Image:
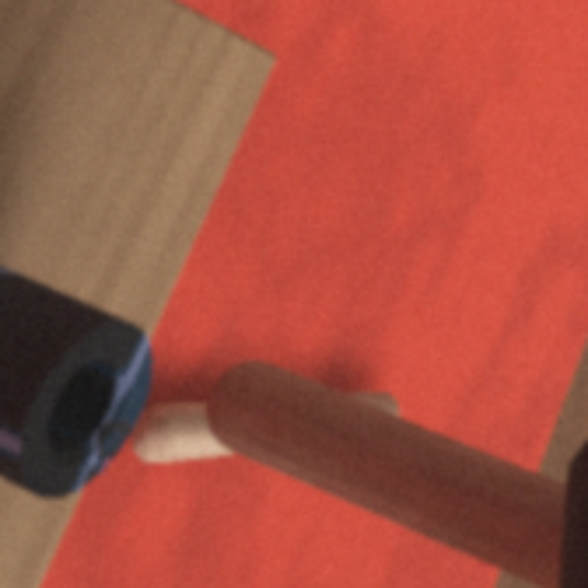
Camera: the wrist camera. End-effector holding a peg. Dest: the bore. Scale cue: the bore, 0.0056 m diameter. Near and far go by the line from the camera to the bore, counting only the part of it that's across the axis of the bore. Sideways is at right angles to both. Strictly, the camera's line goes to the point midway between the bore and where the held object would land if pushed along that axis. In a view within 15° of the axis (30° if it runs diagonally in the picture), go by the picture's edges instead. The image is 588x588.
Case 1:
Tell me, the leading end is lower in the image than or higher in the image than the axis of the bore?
higher

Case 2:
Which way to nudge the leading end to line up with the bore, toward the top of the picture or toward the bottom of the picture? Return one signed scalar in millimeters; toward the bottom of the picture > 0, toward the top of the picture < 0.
3.7

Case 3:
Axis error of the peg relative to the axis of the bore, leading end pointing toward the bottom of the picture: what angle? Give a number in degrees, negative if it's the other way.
1.0

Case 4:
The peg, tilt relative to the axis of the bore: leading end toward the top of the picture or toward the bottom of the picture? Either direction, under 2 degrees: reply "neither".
neither

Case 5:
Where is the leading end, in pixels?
(216, 391)

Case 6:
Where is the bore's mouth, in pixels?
(89, 408)

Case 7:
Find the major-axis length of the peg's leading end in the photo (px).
44 px

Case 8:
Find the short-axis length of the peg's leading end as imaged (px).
19 px

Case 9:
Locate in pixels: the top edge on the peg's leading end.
(225, 372)

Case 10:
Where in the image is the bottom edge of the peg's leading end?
(206, 411)

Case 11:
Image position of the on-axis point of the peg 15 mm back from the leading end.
(429, 482)

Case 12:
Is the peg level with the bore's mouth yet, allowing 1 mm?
no

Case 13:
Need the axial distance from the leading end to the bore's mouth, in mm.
7.4 mm

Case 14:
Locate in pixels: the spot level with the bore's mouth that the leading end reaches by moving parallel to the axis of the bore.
(125, 350)

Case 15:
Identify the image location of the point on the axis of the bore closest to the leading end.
(181, 452)
